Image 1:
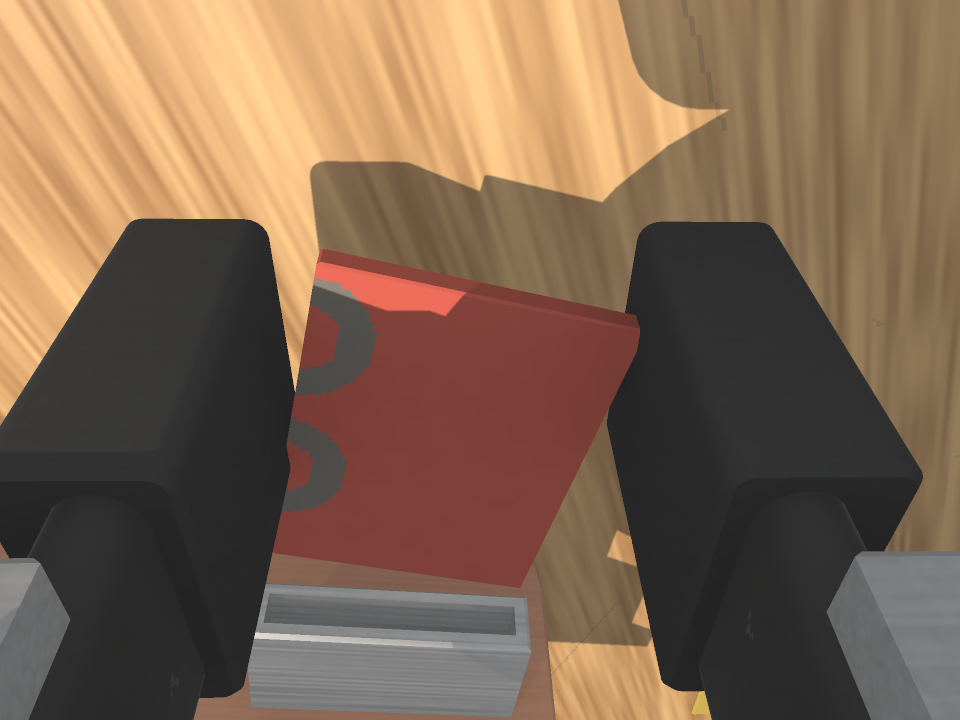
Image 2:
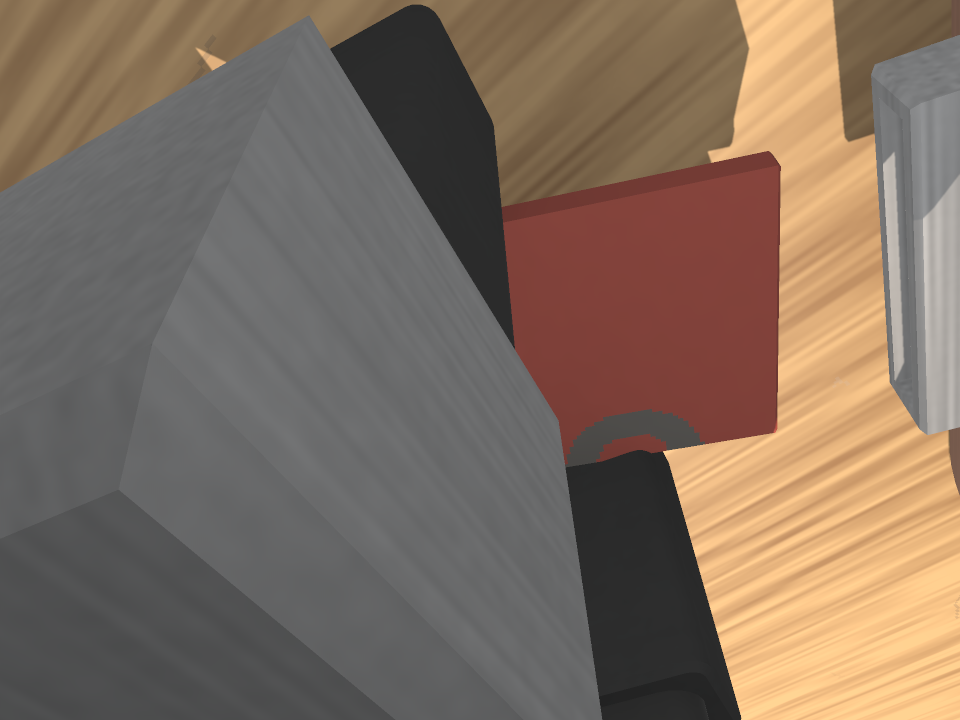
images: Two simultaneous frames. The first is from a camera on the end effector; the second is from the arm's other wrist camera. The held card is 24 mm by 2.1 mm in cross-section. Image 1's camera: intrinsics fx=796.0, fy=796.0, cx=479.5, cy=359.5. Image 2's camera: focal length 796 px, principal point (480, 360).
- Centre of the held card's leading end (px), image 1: (398, 562)
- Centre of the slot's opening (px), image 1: (392, 614)
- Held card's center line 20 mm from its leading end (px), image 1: (447, 411)
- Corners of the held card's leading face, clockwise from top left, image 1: (272, 535), (518, 571), (519, 589), (268, 553)
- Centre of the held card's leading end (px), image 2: (775, 307)
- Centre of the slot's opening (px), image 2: (898, 271)
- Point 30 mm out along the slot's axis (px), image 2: (497, 388)
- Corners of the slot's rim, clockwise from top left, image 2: (879, 97), (902, 119), (913, 410), (894, 381)
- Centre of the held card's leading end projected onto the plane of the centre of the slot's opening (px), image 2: (898, 271)
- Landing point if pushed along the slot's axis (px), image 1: (392, 614)
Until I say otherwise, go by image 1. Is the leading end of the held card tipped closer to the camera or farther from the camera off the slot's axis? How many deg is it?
0.6 degrees closer
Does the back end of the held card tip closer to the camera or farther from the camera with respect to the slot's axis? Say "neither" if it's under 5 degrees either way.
neither
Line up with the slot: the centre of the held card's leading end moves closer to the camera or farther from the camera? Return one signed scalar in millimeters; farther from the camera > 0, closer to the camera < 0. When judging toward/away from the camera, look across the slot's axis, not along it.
0.0
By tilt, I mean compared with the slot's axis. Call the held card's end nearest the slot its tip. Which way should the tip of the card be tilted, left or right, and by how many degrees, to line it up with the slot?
Right, 7.7 degrees
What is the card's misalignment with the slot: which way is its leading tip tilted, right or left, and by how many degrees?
Left, 7.7 degrees
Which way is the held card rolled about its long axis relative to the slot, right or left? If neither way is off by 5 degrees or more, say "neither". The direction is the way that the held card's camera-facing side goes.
neither
